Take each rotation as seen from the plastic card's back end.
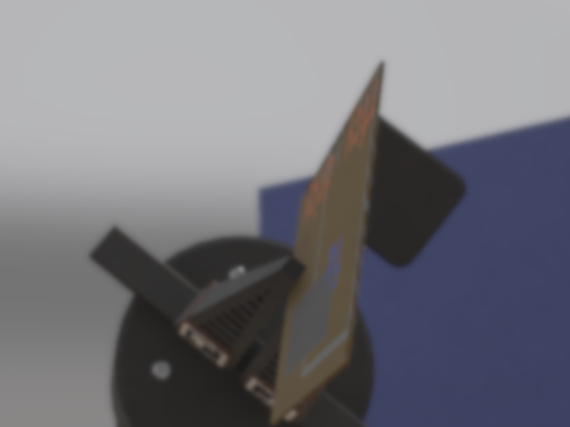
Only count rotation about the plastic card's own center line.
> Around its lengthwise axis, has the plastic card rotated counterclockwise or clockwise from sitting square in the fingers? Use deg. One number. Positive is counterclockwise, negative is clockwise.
-29
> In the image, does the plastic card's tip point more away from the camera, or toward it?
Toward
